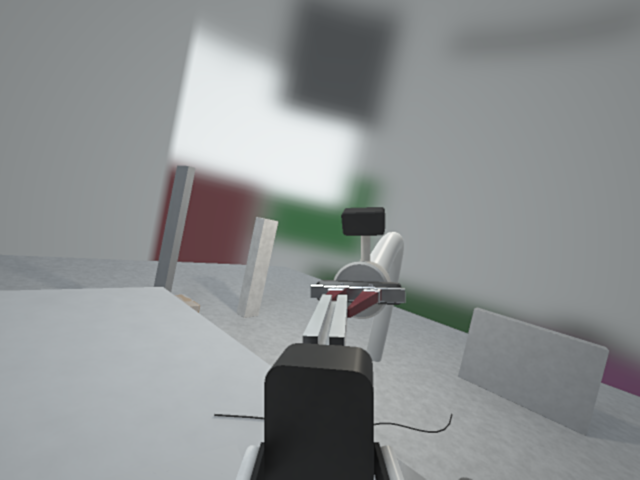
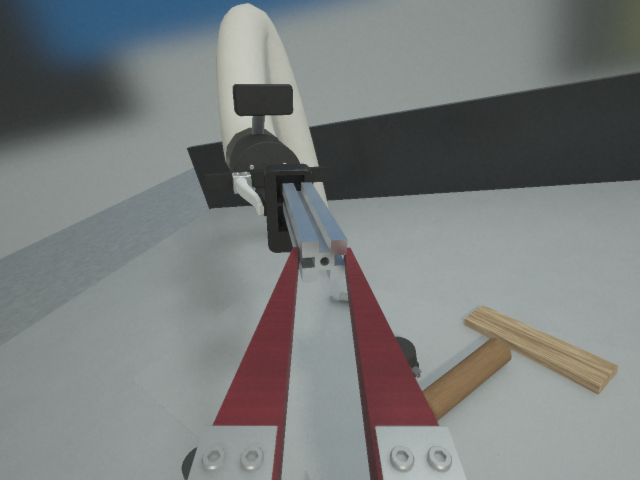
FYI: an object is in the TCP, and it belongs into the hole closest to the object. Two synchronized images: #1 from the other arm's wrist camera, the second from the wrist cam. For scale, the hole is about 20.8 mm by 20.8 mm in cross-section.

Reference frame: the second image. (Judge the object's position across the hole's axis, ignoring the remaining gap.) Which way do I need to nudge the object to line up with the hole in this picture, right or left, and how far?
Left, 3.6 mm

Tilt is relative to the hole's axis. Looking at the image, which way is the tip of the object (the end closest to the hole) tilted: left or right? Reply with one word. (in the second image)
left
